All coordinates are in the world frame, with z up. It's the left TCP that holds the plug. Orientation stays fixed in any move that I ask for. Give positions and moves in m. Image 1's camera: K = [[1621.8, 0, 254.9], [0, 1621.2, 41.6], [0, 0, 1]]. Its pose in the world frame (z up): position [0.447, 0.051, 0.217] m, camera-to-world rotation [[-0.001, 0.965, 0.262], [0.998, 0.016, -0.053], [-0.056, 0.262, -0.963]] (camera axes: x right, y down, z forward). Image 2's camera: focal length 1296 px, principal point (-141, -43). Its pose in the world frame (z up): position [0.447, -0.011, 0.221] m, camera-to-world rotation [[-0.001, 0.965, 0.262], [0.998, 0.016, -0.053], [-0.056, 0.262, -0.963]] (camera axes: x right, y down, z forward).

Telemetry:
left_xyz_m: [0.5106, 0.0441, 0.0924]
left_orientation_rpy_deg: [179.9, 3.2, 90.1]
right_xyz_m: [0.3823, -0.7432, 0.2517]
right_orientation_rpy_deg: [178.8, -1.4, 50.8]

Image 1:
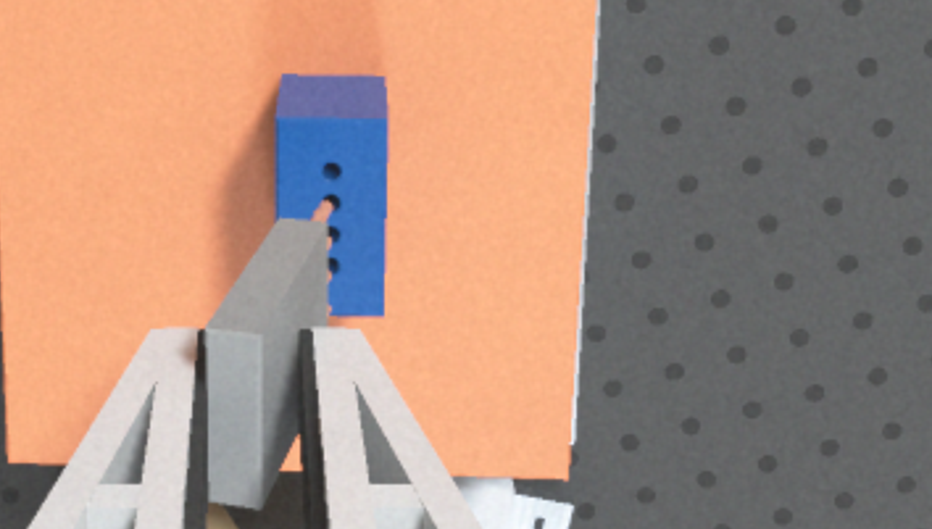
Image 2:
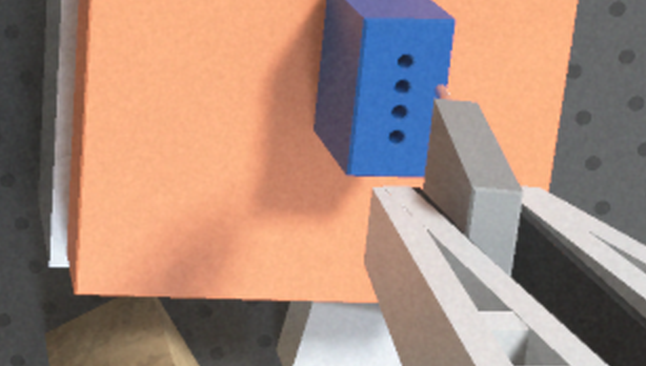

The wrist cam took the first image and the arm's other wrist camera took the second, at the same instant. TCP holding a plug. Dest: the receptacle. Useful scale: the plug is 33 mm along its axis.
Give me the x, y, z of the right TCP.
[0.3823, -0.7432, 0.2517]
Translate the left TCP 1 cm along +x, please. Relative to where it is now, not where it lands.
[0.0100, 0.0000, 0.0000]
